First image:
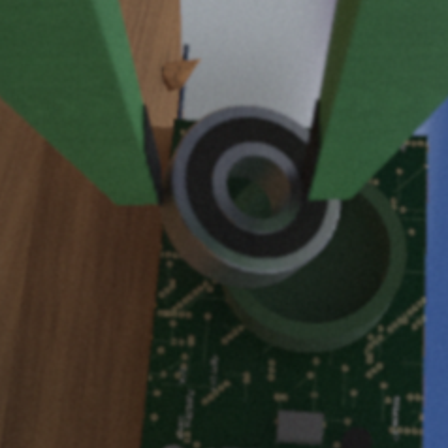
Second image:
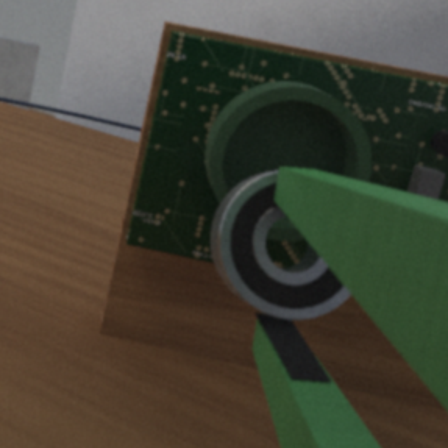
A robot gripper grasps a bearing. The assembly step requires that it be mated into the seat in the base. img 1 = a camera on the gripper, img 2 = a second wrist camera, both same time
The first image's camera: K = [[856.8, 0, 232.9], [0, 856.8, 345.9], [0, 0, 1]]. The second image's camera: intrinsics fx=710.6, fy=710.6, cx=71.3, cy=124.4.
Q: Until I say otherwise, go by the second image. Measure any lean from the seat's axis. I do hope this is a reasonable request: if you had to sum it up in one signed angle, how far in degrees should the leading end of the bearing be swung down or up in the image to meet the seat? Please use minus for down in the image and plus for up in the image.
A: +17°
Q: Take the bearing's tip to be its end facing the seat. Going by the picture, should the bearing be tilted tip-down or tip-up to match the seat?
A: tip-up
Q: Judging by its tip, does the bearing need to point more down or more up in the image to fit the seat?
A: up
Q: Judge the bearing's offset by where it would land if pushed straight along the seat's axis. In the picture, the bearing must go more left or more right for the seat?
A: More right
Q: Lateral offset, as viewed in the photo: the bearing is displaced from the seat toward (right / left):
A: Left
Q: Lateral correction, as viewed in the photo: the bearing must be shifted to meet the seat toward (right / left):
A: Right
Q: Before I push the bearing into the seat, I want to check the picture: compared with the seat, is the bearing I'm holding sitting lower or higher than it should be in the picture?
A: lower
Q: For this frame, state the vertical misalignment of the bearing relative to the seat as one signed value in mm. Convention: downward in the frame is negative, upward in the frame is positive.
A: -15.0 mm
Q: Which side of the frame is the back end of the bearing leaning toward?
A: Right
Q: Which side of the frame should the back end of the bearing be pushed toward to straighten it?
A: Left
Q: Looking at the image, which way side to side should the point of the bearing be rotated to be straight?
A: Right
